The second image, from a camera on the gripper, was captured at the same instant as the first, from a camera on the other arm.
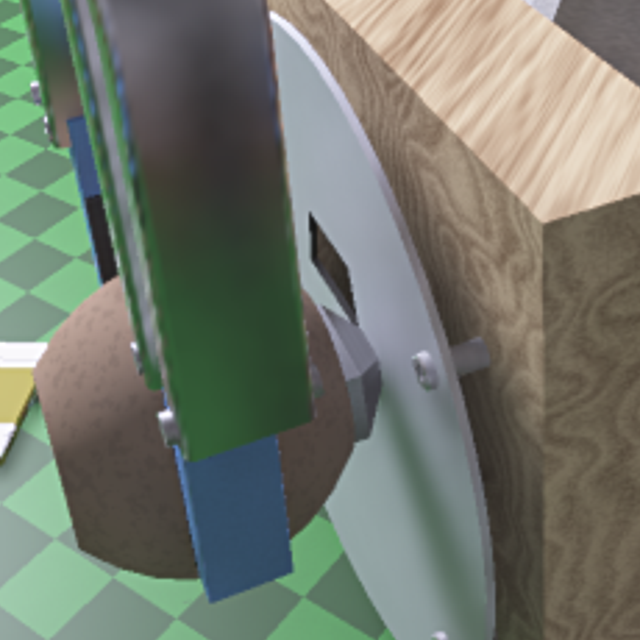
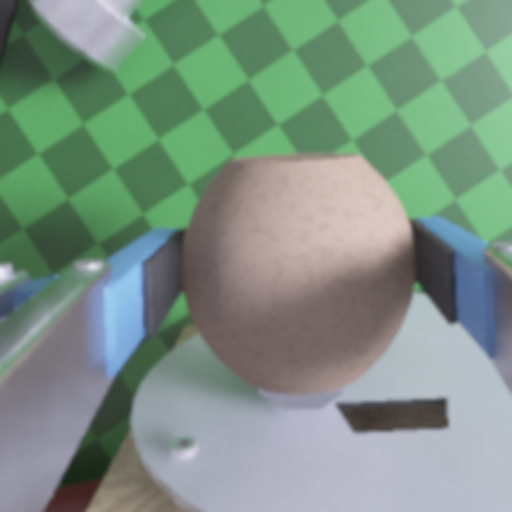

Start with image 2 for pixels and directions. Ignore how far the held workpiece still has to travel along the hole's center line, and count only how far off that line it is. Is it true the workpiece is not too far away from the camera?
No

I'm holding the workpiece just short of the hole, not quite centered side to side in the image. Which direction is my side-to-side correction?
Rightward.

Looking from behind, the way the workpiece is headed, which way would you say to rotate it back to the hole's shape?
Counterclockwise.
